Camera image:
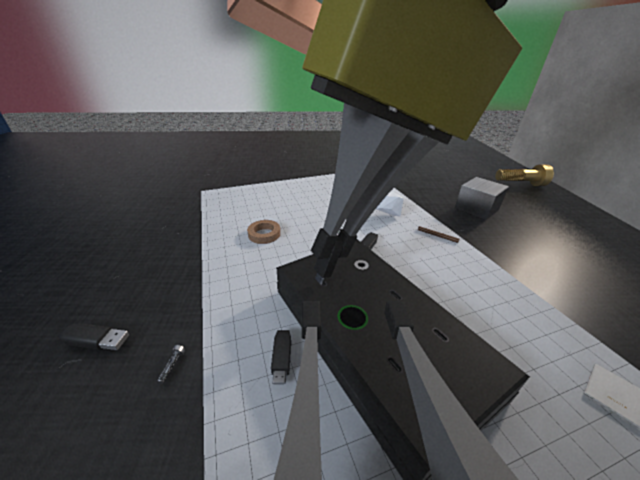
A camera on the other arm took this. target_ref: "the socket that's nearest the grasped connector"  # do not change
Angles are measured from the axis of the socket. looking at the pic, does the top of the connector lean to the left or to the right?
right
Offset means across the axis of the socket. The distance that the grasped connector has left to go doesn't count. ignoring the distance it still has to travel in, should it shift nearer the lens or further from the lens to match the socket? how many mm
further from the lens, 4 mm
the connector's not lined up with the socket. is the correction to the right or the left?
to the right
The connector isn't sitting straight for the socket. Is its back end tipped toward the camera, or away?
Away
